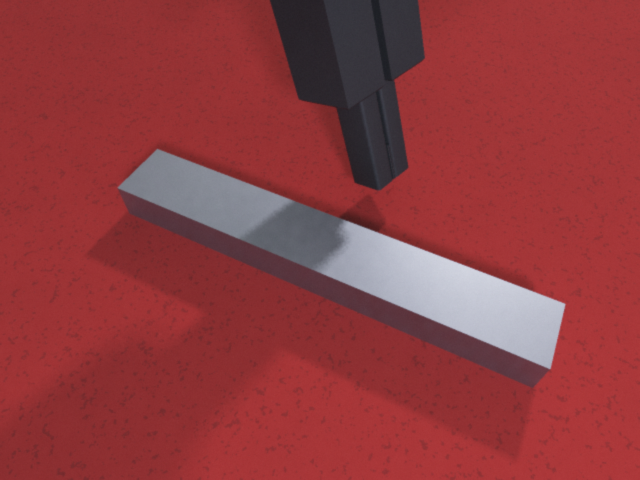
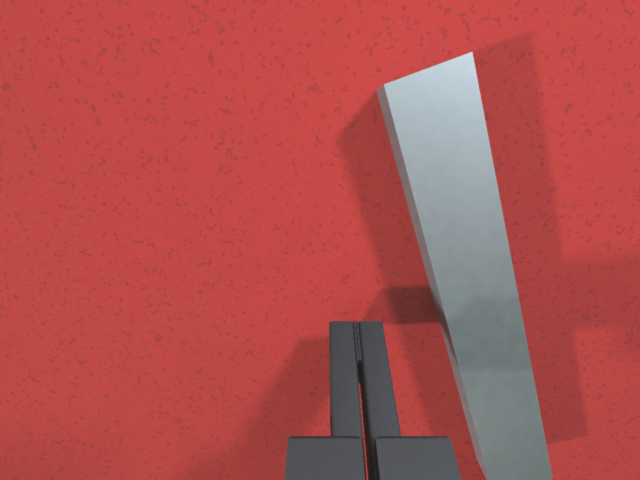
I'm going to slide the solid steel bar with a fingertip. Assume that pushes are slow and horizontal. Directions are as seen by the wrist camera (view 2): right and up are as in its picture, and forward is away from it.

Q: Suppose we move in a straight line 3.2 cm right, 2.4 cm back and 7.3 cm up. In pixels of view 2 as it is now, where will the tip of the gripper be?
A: [467, 113]

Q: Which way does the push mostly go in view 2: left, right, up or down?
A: up

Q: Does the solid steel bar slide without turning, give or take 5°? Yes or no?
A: No
